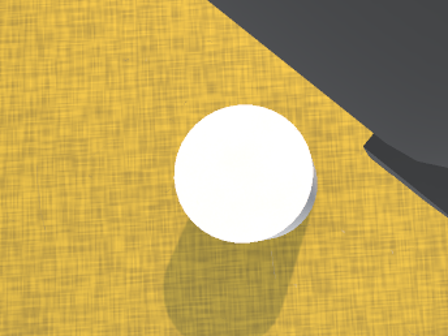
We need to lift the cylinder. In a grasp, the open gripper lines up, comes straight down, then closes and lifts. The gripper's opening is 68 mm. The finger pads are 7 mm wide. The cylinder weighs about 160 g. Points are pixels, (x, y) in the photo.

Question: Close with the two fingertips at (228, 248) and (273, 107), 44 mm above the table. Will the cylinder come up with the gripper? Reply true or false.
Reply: true
